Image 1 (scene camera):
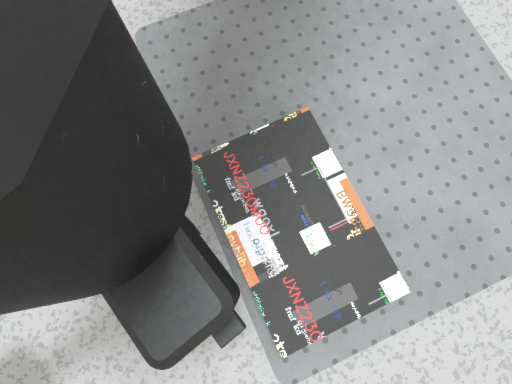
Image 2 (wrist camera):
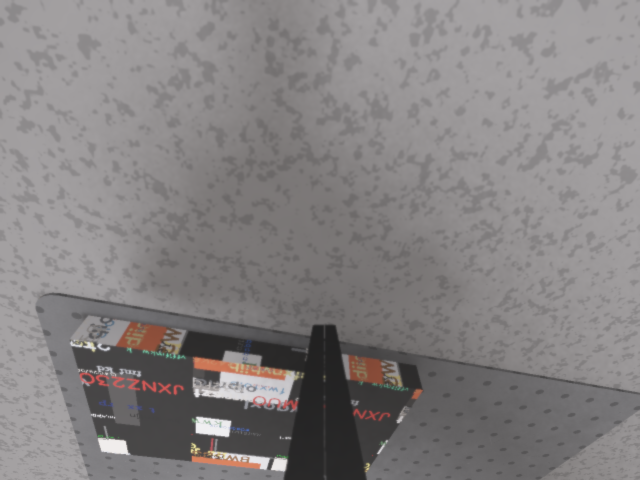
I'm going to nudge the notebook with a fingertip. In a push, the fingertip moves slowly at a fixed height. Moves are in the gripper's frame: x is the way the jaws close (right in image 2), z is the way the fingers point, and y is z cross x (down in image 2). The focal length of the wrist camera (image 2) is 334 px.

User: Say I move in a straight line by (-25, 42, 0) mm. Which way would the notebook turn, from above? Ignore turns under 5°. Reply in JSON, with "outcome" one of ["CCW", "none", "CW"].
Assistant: {"outcome": "none"}
